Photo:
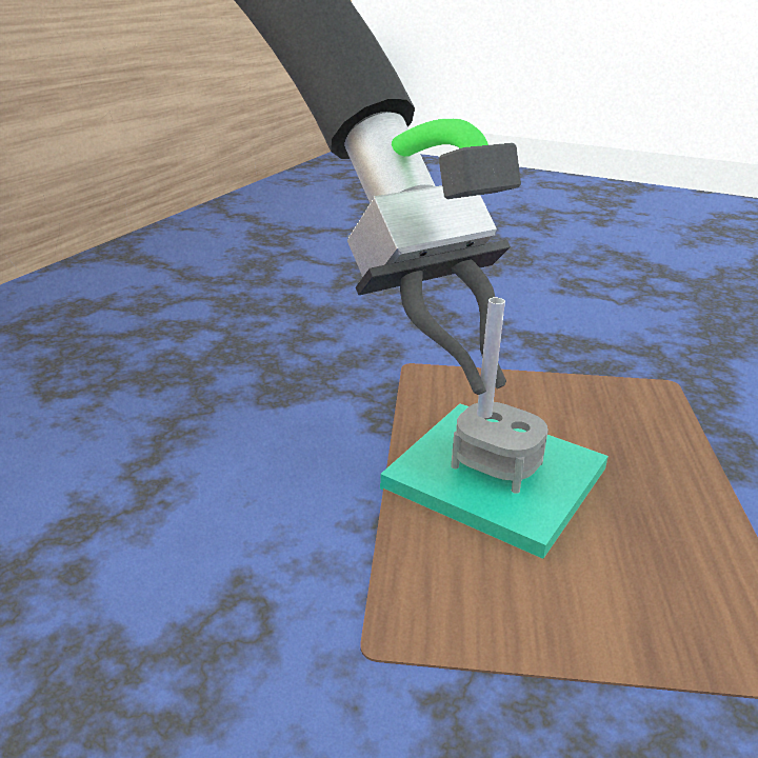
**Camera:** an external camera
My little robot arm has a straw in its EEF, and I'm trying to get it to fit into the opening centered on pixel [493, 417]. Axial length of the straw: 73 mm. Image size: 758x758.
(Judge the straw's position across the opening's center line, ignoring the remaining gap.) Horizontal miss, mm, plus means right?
-5.4 mm
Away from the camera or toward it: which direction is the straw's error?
Toward the camera.
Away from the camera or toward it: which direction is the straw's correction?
Away from the camera.
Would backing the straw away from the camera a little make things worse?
No
